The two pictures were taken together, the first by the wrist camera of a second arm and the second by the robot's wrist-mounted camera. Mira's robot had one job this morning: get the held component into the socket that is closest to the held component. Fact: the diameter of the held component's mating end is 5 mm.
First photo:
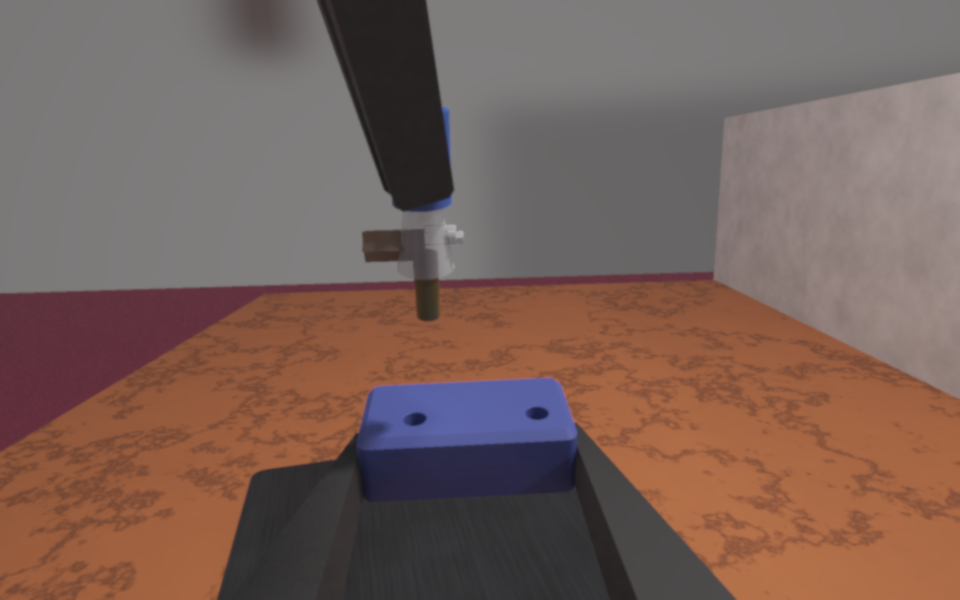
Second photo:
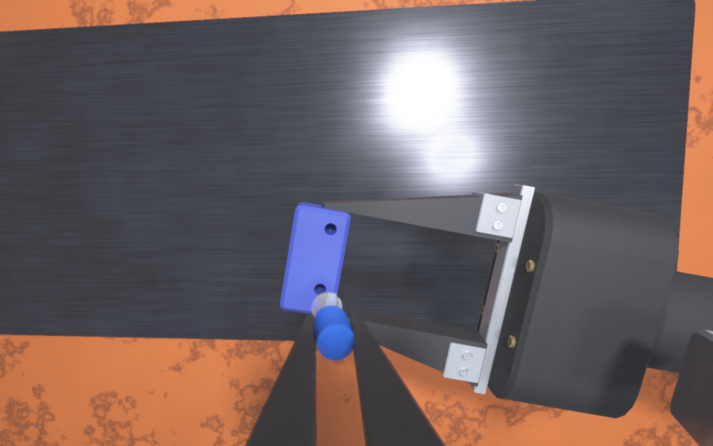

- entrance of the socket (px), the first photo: (414,418)
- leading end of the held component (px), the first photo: (428,315)
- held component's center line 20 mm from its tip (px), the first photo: (423,223)
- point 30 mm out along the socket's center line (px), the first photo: (403,295)
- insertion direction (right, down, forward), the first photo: [0.03, 0.92, 0.39]
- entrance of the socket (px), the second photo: (320,289)
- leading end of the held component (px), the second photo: (324,298)
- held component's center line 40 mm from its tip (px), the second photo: (335,341)
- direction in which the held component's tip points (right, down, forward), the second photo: [-0.14, -0.15, 0.98]
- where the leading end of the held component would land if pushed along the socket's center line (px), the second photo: (323,279)
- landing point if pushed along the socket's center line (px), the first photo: (435,420)
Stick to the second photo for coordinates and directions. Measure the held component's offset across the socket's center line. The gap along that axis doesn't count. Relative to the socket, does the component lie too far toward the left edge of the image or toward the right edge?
It lies too far toward the right edge.
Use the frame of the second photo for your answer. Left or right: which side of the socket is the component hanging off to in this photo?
right
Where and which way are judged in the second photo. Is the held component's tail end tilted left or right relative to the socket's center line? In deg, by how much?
right, 4°
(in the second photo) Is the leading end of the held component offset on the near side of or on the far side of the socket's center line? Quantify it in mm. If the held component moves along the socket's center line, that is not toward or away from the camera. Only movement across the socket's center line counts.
near side, 4.6 mm
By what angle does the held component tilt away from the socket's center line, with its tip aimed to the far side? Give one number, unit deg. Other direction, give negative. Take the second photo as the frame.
0
